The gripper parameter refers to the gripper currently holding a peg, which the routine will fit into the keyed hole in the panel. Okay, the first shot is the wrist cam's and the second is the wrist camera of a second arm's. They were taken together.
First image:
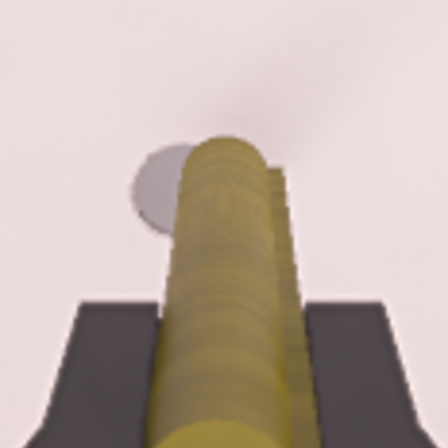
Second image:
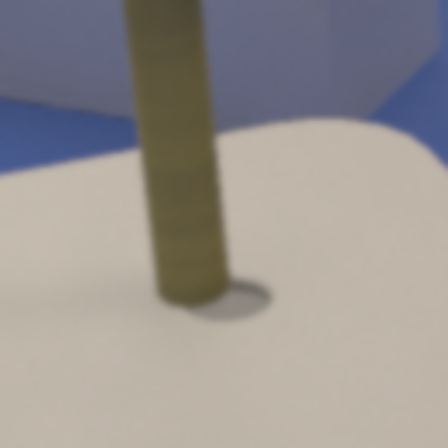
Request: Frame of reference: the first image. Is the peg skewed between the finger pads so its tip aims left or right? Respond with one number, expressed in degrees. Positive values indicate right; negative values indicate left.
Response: 0
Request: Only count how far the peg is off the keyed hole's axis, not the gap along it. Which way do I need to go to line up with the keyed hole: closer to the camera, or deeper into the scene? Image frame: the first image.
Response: Deeper into the scene.
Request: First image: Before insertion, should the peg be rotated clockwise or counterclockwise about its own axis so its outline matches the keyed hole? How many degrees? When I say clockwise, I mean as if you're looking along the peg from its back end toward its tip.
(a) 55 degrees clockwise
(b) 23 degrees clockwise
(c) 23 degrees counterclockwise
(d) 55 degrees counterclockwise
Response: b
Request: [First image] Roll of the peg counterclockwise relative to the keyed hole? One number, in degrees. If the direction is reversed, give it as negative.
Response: +23
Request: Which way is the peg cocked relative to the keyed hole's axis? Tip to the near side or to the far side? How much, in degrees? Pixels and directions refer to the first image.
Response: Far side, 7 degrees
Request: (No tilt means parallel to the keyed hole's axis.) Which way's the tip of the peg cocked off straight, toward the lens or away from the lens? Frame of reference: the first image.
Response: Away
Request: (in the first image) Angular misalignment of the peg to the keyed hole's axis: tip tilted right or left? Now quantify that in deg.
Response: Right, 4 degrees
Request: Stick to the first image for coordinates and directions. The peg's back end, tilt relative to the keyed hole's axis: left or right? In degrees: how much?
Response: Left, 4 degrees
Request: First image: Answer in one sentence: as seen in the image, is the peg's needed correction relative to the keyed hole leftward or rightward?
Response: Its needed correction is leftward.
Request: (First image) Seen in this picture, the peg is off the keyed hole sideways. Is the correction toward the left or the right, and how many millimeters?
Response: Toward the left, 3.6 mm
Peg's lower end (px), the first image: (225, 178)
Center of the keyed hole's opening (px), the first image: (183, 193)
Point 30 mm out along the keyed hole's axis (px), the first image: (209, 360)
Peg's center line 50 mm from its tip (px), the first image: (219, 425)
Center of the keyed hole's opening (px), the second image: (228, 298)
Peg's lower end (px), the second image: (193, 285)
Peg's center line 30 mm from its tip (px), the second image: (163, 14)
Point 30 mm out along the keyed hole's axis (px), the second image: (209, 5)
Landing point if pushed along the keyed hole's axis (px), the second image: (193, 291)
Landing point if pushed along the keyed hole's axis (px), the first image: (224, 175)
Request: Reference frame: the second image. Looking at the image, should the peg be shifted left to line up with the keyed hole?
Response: No
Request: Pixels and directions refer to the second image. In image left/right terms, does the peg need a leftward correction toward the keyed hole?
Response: No
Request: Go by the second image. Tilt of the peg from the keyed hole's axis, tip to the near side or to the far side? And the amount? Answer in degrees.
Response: Far side, 8 degrees
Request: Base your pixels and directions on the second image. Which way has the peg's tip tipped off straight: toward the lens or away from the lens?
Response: Away from the lens, by 8°.
